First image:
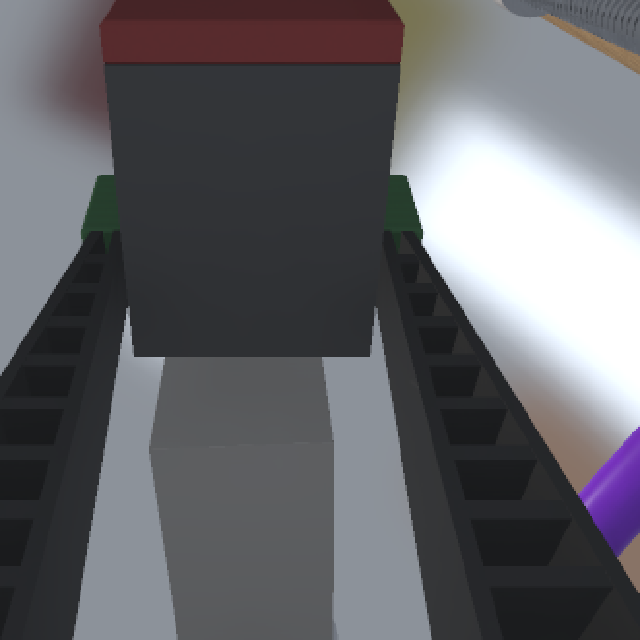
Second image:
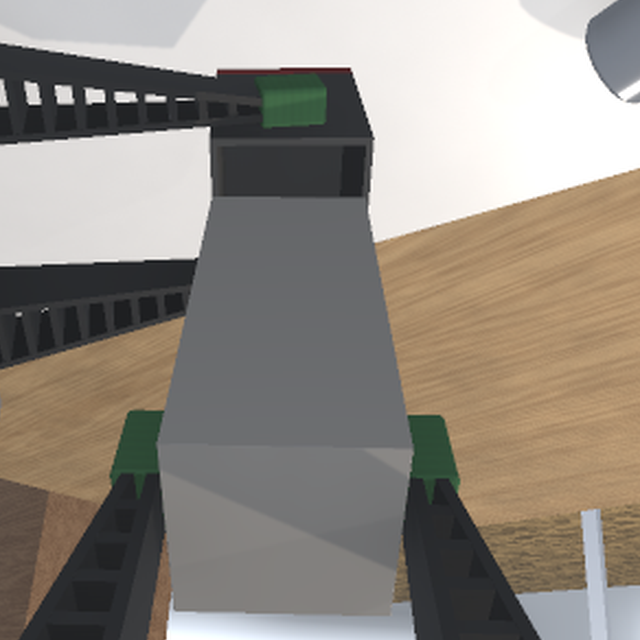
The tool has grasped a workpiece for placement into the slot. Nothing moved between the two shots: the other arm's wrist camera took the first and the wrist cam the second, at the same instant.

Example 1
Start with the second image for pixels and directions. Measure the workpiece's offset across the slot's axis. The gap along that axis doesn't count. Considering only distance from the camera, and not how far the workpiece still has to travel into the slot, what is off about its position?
It is too far from the camera
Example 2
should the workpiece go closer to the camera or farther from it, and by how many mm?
closer to the camera, 1.8 mm
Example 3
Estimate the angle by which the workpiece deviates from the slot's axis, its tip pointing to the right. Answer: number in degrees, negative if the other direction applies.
2
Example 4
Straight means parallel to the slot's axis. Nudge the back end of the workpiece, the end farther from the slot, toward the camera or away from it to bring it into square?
Away from it
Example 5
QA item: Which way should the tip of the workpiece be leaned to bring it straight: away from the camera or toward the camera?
The tip should be leaned 3° toward the camera.
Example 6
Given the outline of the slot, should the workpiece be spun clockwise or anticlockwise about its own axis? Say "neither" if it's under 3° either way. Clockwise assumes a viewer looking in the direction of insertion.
neither
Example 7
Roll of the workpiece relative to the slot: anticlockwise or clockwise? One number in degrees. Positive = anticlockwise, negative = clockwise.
0
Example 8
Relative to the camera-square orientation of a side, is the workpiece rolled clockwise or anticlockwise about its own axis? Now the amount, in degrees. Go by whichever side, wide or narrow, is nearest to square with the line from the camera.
0°
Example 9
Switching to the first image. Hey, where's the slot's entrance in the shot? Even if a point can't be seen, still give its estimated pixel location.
(252, 284)
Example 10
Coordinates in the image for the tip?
(242, 381)
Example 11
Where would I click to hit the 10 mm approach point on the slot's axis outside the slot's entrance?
(252, 327)
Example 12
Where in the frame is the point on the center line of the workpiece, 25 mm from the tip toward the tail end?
(248, 472)
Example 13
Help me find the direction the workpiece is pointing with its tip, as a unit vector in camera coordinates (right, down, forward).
[-0.05, -0.90, -0.43]
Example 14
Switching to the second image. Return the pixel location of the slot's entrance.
(290, 214)
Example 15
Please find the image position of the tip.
(287, 266)
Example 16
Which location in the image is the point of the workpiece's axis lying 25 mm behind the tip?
(286, 322)
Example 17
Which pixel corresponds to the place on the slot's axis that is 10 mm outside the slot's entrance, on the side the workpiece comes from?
(292, 233)
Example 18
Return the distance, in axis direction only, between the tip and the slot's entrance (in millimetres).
22.4
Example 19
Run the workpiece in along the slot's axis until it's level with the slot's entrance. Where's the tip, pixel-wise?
(284, 221)
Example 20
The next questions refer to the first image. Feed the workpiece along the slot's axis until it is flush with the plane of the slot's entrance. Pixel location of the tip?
(241, 289)
